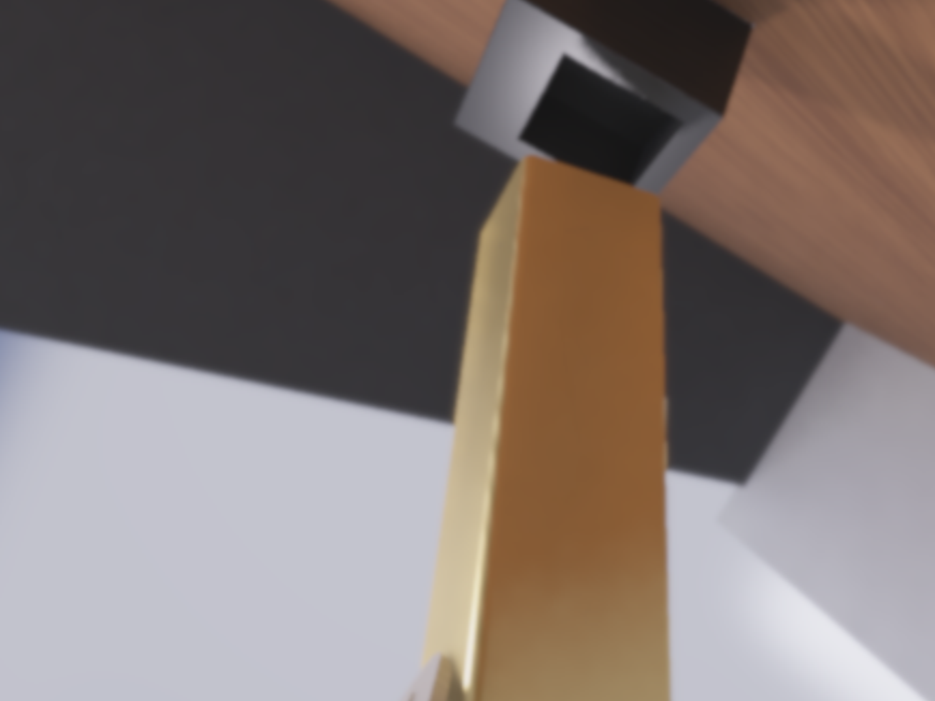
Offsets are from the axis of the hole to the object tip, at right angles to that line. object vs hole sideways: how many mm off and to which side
2.3 mm, right
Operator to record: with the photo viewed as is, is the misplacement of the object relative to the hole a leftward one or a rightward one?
Rightward
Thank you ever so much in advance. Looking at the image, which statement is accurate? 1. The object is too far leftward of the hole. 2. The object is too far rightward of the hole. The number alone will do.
2
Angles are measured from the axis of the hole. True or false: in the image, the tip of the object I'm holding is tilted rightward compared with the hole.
False
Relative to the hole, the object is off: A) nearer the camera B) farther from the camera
A
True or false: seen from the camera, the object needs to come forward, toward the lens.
False
